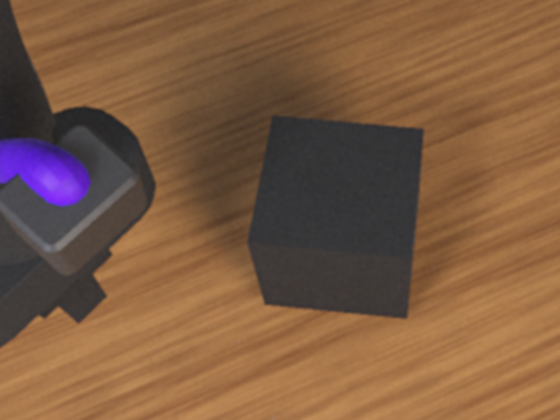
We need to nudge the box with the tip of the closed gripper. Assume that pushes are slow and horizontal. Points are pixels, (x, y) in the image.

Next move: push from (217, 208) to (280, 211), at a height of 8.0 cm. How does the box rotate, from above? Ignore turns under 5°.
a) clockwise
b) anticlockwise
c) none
b
